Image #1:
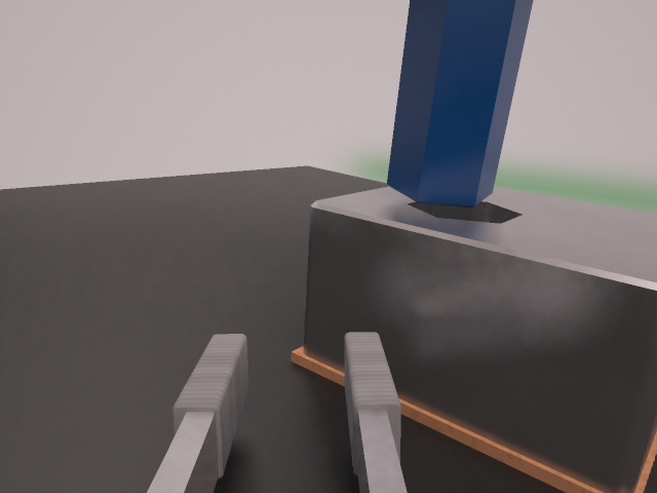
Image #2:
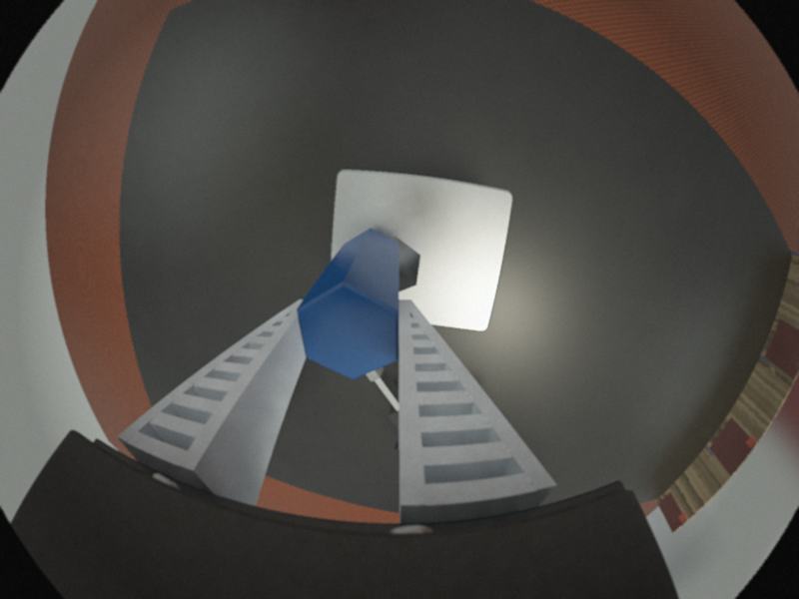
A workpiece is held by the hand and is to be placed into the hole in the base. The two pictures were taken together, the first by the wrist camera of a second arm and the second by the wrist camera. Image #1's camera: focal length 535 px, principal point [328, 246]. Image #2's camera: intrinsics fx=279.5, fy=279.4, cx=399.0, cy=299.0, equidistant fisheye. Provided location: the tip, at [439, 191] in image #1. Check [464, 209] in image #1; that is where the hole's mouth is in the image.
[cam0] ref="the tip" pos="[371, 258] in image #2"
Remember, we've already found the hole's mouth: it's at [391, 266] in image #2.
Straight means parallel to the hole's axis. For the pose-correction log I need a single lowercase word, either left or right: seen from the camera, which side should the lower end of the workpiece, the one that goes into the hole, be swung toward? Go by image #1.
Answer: right
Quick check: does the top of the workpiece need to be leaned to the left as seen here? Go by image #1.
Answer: Yes.
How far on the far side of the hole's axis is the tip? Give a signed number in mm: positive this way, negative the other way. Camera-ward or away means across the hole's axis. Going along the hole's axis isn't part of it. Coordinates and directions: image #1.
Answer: +9.3
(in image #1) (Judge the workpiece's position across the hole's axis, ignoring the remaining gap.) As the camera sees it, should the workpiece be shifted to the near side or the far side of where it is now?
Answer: the near side
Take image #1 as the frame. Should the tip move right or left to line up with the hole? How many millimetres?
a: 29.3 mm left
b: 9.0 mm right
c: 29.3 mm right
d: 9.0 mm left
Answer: b
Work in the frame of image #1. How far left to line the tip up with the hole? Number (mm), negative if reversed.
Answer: -9.0
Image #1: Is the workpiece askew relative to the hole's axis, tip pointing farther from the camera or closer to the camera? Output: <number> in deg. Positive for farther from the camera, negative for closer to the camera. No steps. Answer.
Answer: +7
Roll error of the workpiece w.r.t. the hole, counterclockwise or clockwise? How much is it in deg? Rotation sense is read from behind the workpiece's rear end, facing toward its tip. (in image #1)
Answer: 6 degrees counterclockwise
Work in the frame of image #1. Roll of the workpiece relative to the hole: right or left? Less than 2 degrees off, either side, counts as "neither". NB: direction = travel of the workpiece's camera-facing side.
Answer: right
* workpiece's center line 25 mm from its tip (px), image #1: [451, 118]
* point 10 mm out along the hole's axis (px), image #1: [468, 179]
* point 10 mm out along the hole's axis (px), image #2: [389, 270]
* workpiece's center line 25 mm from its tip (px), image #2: [367, 272]
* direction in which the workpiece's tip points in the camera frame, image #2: [0.00, -0.43, 0.91]
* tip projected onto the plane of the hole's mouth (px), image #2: [372, 256]
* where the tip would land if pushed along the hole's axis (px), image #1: [437, 200]
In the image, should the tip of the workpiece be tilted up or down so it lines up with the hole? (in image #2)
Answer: down
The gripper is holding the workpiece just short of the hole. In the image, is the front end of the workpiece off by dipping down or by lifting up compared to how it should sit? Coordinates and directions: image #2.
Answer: up
